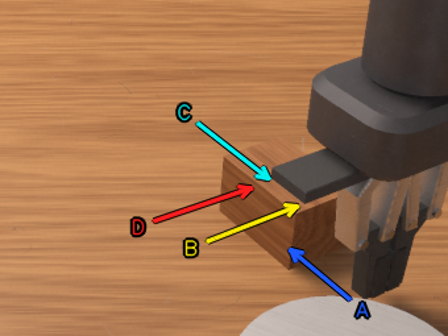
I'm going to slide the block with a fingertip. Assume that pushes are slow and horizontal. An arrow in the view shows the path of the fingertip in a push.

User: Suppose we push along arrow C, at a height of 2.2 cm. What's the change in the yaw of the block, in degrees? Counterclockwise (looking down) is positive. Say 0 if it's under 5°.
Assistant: 0

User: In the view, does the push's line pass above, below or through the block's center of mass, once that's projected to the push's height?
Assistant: Through it

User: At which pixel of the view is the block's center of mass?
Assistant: [284, 200]

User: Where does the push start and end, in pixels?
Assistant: From [198, 123] to [268, 178]
